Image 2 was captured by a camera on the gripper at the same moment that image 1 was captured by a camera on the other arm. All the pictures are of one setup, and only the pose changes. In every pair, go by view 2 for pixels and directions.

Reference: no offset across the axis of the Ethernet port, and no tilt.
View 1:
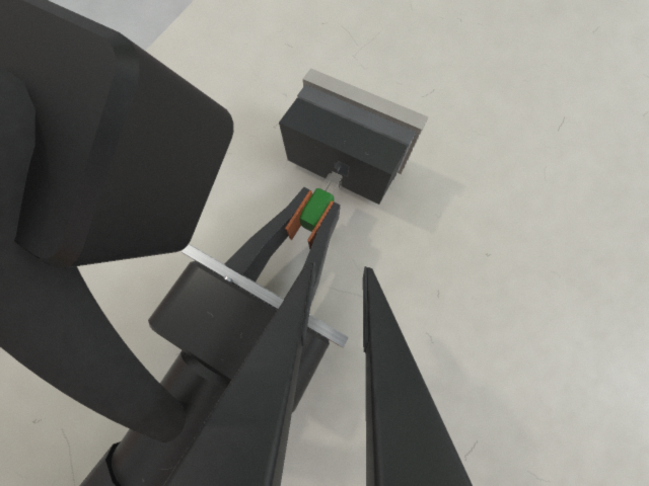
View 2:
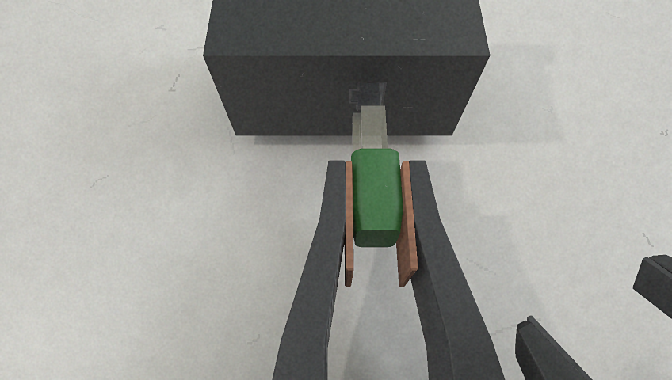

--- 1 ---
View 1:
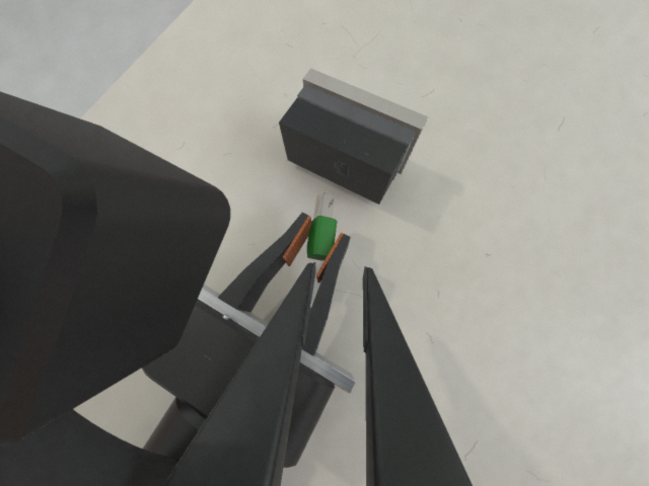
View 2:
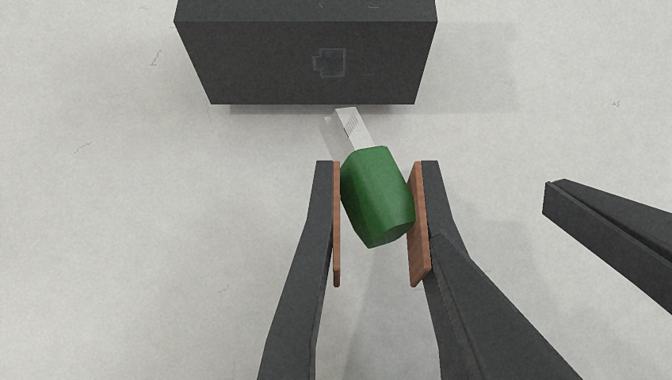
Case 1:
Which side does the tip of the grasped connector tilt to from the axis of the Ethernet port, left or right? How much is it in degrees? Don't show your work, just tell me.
Left, 22 degrees
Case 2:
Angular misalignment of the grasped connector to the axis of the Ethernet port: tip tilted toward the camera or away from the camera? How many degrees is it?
Toward, 2 degrees
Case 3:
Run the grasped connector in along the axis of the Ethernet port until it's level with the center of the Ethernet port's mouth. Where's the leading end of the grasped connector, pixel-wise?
(337, 55)

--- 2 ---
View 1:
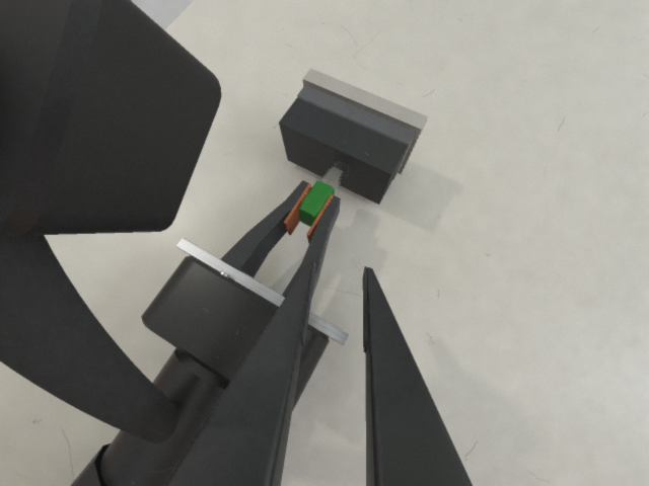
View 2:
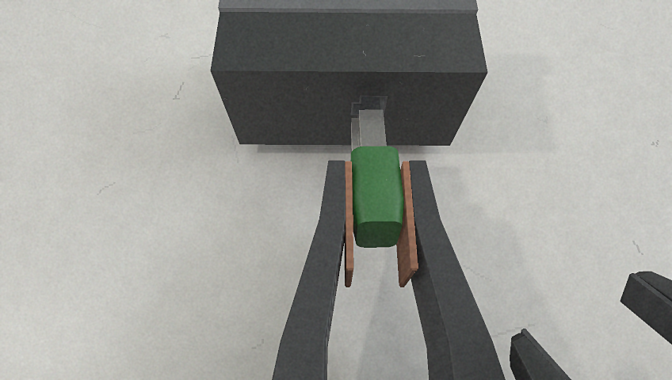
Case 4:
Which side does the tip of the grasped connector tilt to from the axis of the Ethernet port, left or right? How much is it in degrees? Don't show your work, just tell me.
Left, 1 degree
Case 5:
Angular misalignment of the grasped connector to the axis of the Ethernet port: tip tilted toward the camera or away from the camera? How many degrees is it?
Away, 8 degrees
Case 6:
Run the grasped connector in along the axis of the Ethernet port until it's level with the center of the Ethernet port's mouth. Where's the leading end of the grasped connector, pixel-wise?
(369, 104)

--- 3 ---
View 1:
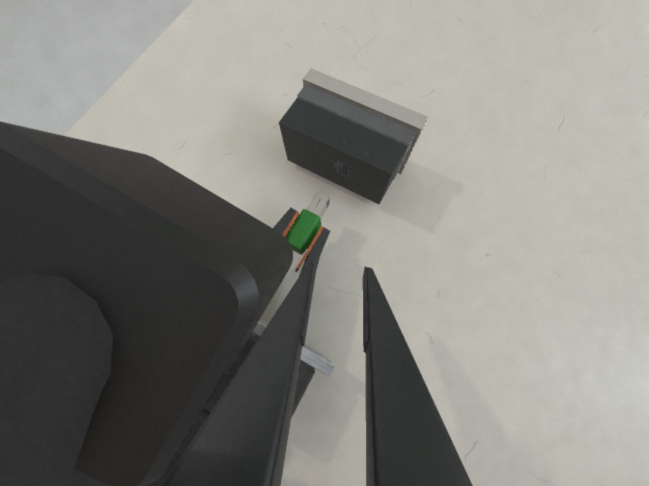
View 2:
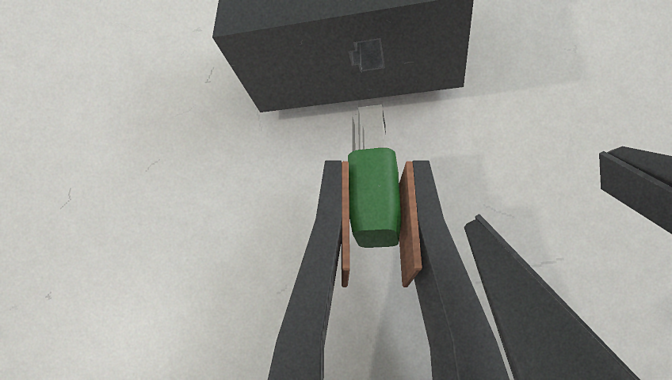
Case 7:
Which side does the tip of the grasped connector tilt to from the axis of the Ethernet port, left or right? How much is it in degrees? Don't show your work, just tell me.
0 degrees
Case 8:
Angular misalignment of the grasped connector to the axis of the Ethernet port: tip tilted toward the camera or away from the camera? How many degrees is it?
0 degrees
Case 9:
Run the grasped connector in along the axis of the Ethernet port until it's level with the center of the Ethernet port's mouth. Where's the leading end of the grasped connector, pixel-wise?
(369, 55)

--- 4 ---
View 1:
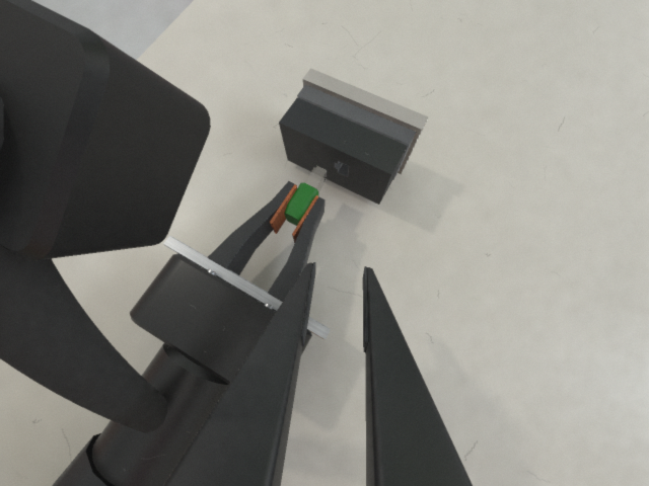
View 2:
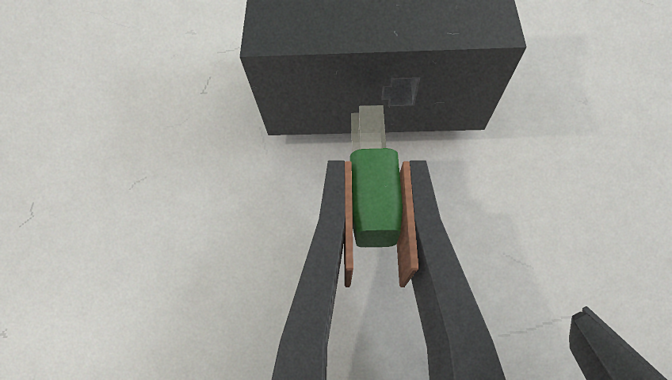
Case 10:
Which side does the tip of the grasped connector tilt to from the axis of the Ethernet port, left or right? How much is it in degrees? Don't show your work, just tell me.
Left, 1 degree
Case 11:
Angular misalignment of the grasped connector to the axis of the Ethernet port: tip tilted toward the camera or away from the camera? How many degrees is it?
Toward, 1 degree
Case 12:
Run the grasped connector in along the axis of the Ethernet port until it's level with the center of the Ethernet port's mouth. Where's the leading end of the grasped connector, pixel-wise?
(369, 92)

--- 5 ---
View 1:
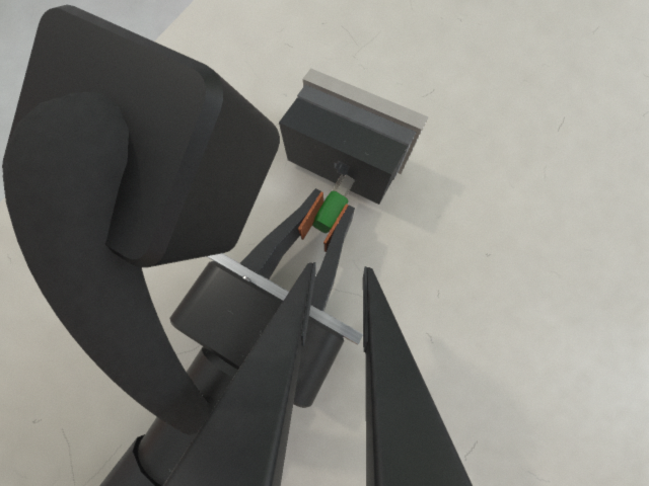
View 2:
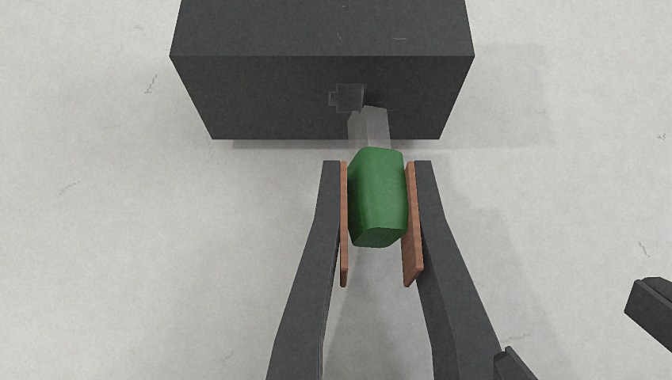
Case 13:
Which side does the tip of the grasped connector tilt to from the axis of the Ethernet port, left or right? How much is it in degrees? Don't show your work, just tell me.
Left, 2 degrees
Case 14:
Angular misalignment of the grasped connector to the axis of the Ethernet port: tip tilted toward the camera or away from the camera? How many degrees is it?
Away, 1 degree
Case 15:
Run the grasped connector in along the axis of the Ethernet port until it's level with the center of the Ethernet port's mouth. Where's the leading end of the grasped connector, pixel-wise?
(367, 110)
